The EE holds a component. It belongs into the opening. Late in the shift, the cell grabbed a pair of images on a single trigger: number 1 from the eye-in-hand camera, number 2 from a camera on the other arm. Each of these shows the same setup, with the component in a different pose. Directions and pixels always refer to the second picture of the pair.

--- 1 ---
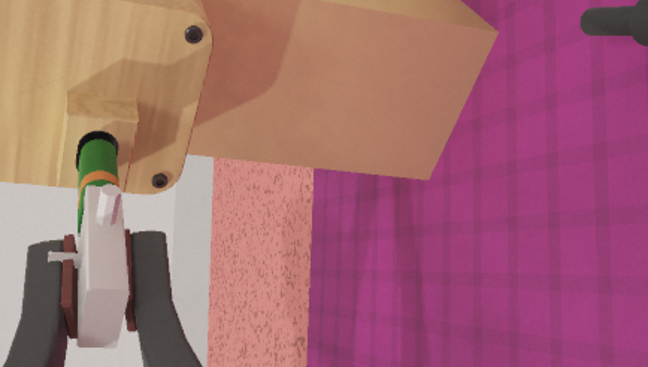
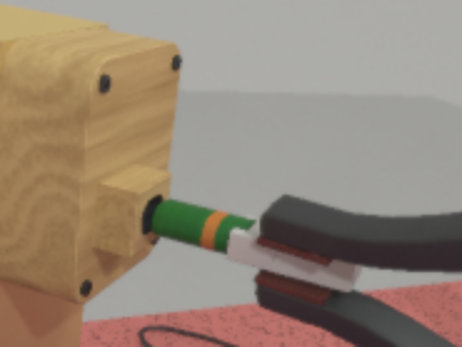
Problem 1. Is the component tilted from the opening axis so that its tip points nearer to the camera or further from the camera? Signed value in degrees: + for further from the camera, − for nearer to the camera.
0

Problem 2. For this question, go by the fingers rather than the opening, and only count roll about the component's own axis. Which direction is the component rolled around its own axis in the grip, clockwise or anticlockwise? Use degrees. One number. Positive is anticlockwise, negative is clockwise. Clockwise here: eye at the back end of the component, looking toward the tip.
-15

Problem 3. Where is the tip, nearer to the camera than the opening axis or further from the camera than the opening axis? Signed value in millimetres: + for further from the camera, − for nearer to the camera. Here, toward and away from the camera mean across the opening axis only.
0.1

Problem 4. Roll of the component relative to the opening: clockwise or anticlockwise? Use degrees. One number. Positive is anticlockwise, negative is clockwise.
0

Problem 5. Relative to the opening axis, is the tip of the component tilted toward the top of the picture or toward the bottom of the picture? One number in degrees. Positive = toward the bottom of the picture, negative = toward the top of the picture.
0

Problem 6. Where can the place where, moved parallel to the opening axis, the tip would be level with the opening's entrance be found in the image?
(152, 214)

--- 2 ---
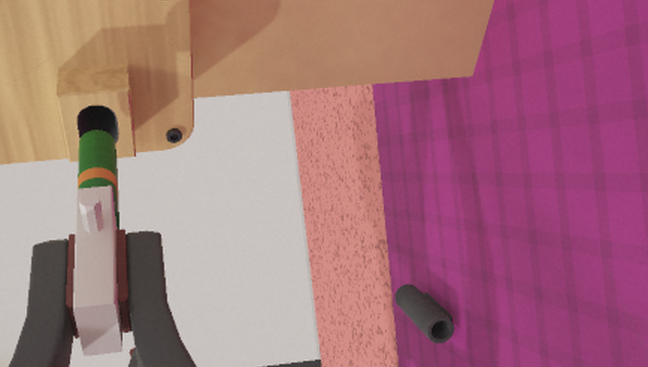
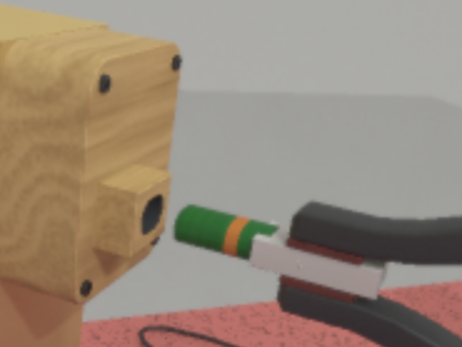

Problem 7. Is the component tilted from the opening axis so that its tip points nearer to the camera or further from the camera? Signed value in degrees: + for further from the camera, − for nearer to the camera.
0

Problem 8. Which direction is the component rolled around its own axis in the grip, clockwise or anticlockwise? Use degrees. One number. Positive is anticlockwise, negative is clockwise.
0

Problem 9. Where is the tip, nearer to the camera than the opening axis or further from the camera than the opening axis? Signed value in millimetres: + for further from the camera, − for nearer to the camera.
0.0

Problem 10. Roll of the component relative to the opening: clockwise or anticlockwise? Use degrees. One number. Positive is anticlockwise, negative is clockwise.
0

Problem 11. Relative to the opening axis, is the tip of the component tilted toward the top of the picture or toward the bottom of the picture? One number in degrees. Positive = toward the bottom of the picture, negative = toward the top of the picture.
0

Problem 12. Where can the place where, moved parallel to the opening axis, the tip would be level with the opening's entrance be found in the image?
(152, 214)

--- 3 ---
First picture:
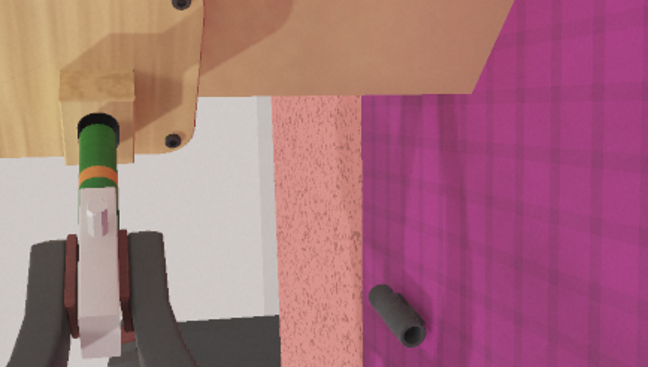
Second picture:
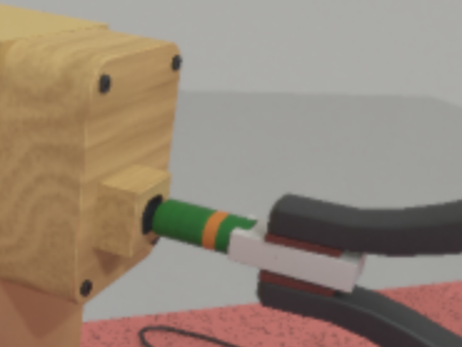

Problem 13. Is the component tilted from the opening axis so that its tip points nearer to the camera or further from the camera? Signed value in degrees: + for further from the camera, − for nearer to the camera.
0

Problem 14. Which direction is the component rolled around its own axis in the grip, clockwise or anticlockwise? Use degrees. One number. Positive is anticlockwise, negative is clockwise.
-5

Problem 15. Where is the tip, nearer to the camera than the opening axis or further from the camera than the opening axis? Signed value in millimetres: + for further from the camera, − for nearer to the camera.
-0.1

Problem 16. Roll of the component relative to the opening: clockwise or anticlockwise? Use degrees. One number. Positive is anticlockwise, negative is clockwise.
0

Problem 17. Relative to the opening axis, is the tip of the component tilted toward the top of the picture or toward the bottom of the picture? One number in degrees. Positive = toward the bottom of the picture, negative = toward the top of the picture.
0

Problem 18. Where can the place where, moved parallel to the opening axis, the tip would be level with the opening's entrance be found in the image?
(152, 213)
